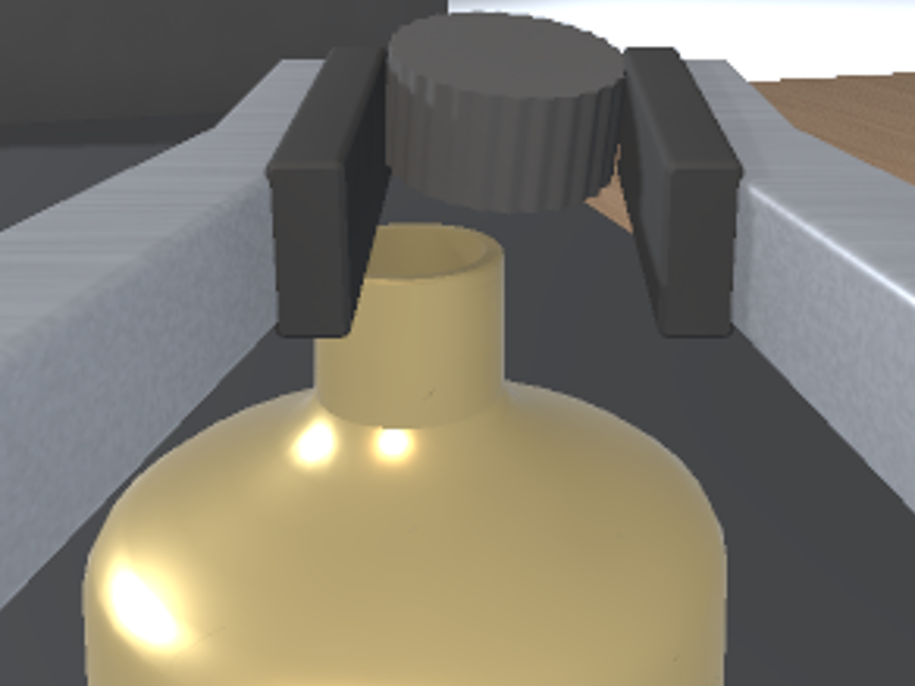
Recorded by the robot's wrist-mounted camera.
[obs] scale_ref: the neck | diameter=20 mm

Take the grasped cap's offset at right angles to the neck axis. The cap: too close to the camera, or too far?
Too far

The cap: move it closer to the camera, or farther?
Closer

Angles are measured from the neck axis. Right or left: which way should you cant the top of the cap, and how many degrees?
Left, 5 degrees

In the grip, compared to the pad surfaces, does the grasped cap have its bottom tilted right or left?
Left

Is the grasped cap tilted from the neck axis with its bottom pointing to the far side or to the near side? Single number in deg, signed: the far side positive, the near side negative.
13

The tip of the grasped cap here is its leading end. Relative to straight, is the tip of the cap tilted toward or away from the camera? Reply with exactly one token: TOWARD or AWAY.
AWAY

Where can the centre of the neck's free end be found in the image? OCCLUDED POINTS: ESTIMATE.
[408, 249]

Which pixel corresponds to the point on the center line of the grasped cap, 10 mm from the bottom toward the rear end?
[507, 69]

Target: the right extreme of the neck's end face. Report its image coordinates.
[499, 248]

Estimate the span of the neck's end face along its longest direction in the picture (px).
183 px

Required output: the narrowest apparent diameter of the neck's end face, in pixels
56 px

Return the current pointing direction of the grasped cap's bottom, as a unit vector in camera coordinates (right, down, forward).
[-0.09, 0.93, 0.35]

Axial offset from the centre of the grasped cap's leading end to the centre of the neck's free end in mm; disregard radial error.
9.5 mm

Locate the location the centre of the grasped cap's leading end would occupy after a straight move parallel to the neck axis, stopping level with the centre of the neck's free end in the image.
[498, 243]

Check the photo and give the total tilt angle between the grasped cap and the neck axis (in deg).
14 degrees
